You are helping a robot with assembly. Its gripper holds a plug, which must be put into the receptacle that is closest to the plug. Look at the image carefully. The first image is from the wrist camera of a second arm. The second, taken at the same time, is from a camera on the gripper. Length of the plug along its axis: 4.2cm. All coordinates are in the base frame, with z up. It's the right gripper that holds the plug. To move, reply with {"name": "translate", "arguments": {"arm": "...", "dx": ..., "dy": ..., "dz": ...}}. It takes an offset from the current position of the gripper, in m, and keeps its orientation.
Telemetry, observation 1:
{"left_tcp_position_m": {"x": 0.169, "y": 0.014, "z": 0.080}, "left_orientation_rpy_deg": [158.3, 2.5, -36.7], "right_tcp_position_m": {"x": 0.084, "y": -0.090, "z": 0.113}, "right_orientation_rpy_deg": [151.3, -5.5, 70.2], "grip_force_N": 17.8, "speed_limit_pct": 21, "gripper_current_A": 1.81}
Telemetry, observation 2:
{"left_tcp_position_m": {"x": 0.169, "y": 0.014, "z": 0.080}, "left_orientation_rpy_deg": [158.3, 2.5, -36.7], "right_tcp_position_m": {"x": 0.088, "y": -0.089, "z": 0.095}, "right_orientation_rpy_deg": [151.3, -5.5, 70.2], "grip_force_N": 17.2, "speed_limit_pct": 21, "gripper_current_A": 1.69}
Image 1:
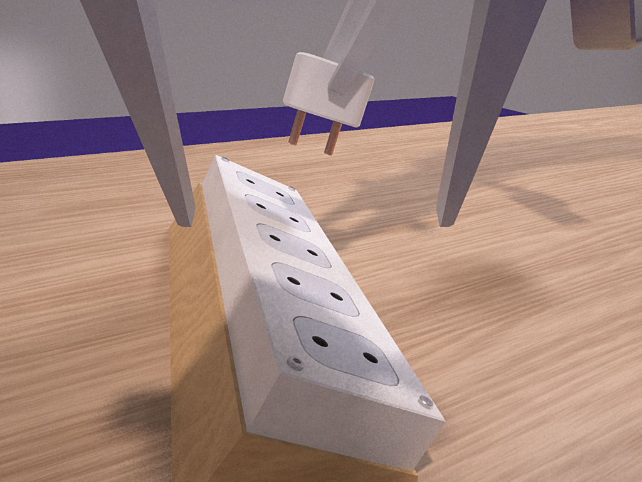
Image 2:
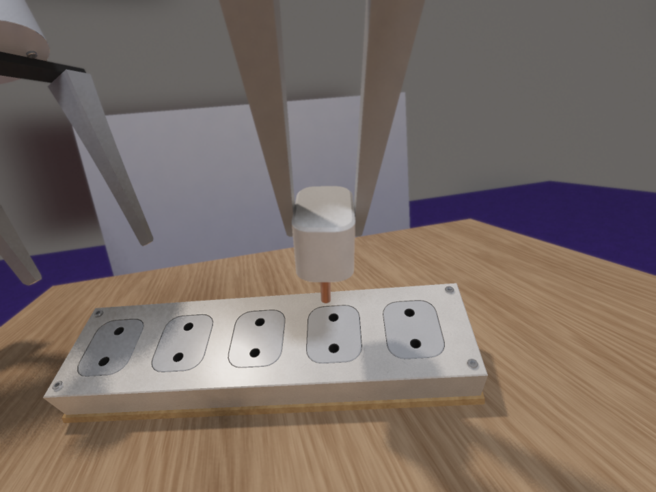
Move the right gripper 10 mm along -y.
{"name": "translate", "arguments": {"arm": "right", "dx": 0.000, "dy": -0.010, "dz": 0.000}}
